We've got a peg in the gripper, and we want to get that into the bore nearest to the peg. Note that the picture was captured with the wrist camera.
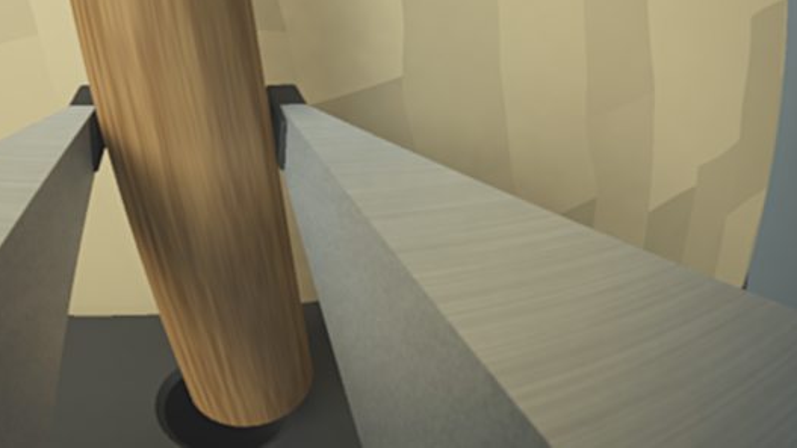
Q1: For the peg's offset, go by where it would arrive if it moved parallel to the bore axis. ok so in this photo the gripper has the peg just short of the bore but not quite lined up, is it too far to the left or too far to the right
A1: too far to the right
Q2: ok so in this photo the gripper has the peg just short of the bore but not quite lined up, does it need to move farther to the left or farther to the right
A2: farther to the left
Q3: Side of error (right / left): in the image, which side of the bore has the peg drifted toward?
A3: Right
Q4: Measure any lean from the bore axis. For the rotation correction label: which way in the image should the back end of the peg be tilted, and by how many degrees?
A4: Right, 6°
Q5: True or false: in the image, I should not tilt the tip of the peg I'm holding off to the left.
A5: False
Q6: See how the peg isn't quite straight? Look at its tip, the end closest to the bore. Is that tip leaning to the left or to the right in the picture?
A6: Right
